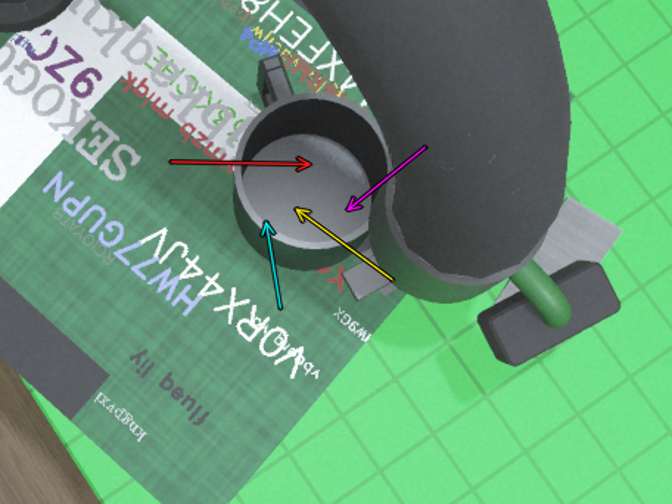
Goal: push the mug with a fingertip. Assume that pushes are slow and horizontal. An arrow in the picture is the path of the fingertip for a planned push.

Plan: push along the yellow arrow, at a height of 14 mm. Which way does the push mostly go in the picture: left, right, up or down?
left

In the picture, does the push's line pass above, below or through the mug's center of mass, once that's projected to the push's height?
Below it

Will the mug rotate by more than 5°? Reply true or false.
true
